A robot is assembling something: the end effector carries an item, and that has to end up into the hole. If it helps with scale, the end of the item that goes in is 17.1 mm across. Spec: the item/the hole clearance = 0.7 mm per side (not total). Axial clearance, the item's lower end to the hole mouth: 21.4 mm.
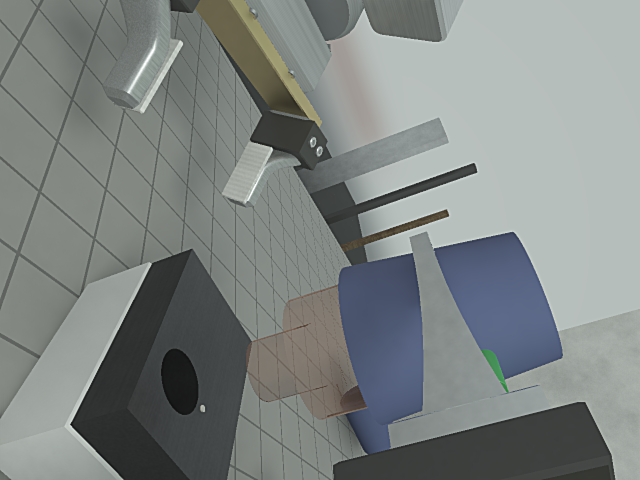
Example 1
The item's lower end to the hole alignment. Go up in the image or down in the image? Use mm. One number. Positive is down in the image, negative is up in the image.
-3.6

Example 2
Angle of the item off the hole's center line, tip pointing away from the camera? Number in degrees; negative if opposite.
0

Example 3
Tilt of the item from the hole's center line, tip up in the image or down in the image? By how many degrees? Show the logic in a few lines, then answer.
Tip at (259, 371)
50 mm back along its center line: (436, 320)
If it were straight, that would be at (436, 319)
The difference has a component of 1.3 px down in the image
At about 4.02 px/mm, that's 1.3 / 4.02 = 0.3 mm
Its back end leans asin(0.3 / 50) = 0° that way
Answer: 0°

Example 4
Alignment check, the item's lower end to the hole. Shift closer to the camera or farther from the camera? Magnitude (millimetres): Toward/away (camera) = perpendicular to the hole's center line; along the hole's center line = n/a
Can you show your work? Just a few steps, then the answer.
Tip at (259, 371), hole at (180, 381)
Gap along the axis ≈ 21.4 mm
Pushed straight in, it lands at (191, 391)
Its miss has a component of 8.5 px farther from the camera
Scale that way ≈ 1.88 px/mm
Offset = 8.5 / 1.88 = 4.5 mm
Answer: closer, 4.5 mm

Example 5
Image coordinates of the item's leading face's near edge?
(248, 375)

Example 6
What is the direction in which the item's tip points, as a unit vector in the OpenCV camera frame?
[-0.92, 0.31, 0.22]

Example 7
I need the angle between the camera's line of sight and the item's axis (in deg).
67°

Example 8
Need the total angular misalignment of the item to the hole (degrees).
0°
